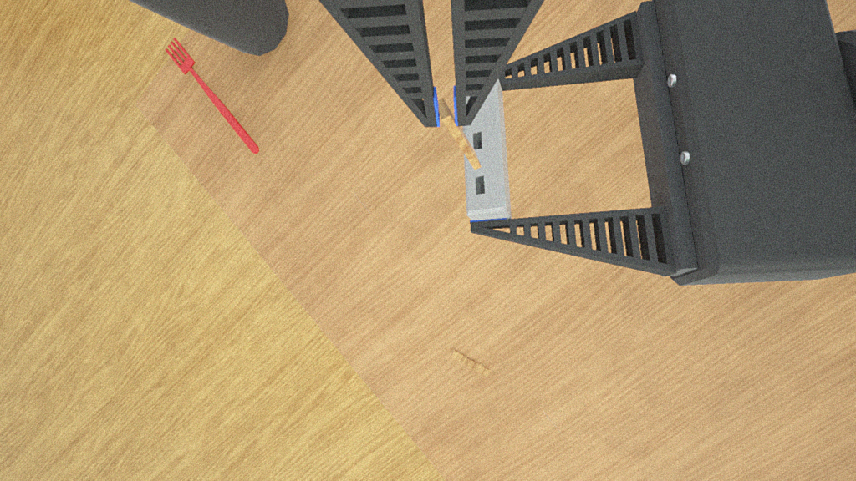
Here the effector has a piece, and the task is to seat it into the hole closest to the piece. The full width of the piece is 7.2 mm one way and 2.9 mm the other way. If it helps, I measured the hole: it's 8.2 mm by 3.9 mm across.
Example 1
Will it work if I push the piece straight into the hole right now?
Not yet. Swing the piece's rear end 3 deg down in the image, pivoting on its tip. Roll it 18 deg clockwise, as seen from its rear end. Move the piece 2 mm left and 5 mm down in the image. Then slide it straight in.

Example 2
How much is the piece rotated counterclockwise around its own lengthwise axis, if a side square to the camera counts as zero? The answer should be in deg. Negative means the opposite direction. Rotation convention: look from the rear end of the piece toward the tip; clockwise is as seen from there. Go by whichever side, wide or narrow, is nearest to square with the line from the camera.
-9

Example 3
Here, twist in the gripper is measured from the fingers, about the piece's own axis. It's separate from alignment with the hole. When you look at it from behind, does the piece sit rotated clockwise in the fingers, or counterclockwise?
counterclockwise

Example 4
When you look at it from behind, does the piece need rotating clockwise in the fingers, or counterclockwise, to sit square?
clockwise
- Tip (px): (475, 161)
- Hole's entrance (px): (479, 185)
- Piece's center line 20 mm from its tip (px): (460, 137)
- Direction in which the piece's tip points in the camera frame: [0.36, 0.25, 0.90]
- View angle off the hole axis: 23 deg
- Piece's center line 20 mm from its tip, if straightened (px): (462, 140)
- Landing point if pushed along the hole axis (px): (483, 174)
